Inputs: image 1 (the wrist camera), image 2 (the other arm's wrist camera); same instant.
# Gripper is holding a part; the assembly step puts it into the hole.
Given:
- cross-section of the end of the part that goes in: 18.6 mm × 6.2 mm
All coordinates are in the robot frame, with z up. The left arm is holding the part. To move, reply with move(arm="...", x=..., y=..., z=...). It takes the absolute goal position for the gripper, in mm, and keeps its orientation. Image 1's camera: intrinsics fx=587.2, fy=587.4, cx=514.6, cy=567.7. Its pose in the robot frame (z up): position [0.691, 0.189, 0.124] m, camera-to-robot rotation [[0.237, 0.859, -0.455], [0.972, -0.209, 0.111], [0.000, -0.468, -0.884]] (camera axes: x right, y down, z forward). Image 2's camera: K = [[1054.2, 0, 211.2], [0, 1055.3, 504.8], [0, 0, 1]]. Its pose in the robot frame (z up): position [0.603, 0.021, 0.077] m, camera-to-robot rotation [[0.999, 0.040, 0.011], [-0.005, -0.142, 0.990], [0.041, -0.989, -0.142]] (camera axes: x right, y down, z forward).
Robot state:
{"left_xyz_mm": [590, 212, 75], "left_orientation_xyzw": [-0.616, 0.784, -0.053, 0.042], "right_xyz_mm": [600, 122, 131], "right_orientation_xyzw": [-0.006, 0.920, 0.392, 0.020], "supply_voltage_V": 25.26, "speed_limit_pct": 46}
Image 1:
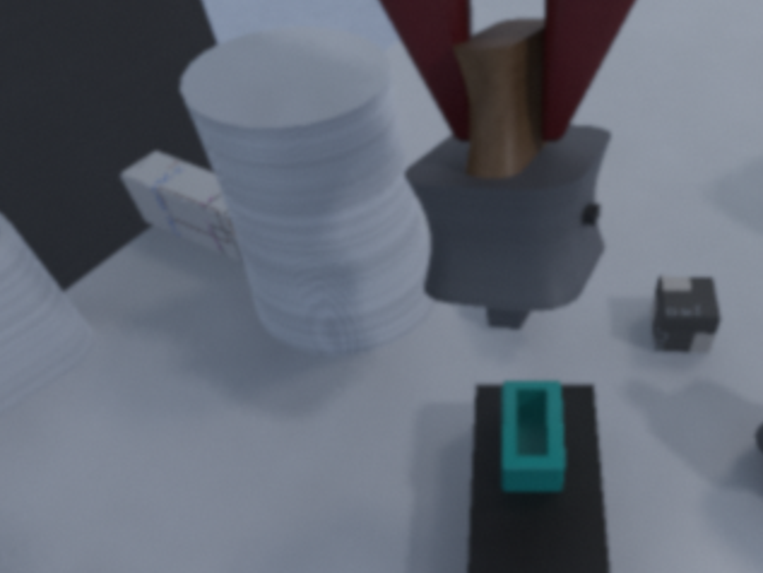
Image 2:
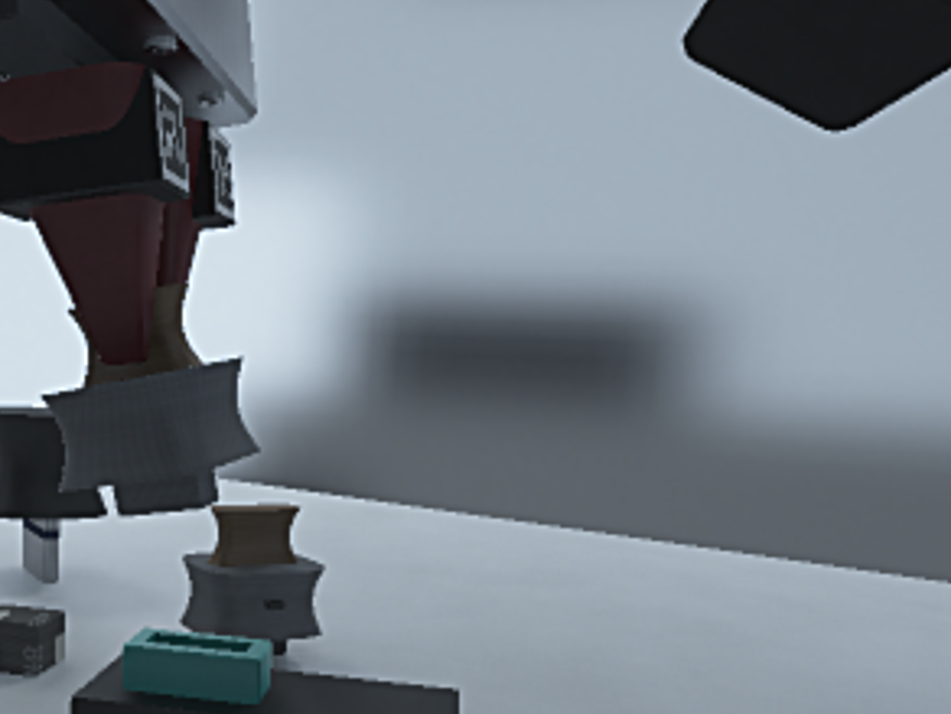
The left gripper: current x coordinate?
590 mm
